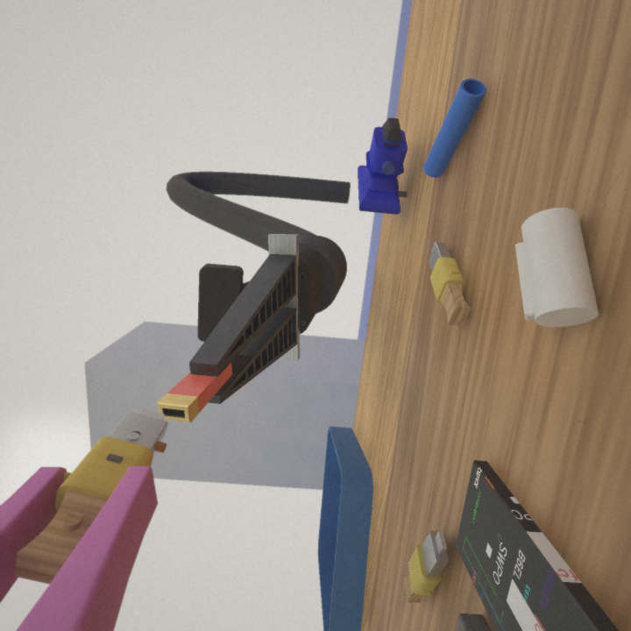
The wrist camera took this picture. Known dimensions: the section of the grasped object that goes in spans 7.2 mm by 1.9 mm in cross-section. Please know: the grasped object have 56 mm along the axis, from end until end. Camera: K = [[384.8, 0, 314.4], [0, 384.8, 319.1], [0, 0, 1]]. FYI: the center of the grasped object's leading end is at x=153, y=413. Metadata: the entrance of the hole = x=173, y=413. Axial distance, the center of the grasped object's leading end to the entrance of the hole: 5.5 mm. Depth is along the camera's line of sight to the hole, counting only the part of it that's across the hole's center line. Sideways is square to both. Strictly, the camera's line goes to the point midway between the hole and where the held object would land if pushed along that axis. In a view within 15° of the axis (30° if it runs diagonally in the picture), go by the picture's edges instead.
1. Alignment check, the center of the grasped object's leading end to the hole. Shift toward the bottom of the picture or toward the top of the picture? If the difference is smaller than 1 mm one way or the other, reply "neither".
down
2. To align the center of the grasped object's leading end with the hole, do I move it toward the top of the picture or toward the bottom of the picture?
down
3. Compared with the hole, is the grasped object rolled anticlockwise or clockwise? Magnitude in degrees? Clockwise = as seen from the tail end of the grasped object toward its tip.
clockwise, 19°
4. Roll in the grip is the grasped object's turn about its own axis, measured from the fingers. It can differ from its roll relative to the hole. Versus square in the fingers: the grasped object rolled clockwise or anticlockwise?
clockwise
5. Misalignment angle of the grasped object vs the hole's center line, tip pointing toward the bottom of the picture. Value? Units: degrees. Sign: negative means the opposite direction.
-8
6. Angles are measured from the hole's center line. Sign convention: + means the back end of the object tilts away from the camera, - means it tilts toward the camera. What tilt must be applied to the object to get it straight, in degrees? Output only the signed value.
+7
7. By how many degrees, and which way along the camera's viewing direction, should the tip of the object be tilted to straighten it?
7° toward the camera
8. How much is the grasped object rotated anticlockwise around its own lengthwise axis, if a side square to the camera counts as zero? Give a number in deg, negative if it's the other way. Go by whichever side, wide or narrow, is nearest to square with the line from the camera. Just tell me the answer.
+17
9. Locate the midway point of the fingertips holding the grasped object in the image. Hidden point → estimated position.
x=102, y=483
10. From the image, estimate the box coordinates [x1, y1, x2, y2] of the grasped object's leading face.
[142, 408, 164, 418]
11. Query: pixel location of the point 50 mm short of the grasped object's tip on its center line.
x=62, y=545
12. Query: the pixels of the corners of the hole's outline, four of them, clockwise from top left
x=163, y=408, x=183, y=411, x=184, y=417, x=164, y=414
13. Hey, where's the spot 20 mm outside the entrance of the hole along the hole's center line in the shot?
x=138, y=449
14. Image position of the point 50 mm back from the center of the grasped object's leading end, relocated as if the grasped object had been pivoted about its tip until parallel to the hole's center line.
x=20, y=540
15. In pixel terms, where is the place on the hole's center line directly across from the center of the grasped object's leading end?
x=165, y=421
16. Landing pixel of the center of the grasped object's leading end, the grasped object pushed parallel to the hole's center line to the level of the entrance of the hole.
x=162, y=404
